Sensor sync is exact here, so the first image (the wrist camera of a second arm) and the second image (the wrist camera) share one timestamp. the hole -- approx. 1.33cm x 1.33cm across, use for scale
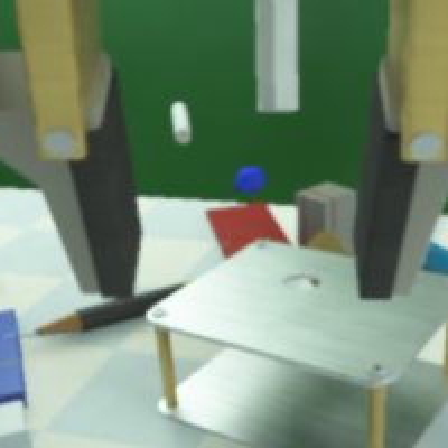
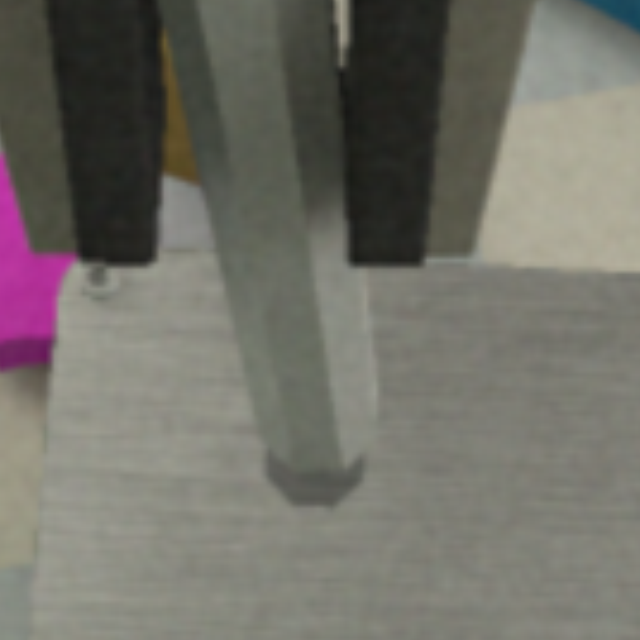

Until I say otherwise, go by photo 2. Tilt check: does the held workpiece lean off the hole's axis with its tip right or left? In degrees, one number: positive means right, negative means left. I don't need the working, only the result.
6

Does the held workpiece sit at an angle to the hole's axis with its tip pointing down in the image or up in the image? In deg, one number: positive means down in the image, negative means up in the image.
14

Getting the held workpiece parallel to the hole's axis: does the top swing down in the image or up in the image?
down

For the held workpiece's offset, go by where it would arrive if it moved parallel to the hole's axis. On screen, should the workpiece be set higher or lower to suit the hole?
higher

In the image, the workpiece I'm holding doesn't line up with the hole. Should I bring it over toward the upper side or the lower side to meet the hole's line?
upper
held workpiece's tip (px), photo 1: [277, 110]
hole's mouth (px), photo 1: [300, 282]
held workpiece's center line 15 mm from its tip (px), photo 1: [276, 59]
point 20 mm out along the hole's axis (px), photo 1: [299, 230]
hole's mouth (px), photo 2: [315, 458]
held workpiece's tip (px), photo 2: [319, 419]
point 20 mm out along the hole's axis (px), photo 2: [318, 421]
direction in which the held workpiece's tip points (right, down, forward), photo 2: [0.09, 0.48, 0.87]
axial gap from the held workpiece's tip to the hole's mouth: 64.0 mm
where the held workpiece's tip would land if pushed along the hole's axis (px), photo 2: [310, 539]
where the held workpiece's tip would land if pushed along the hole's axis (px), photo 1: [285, 294]
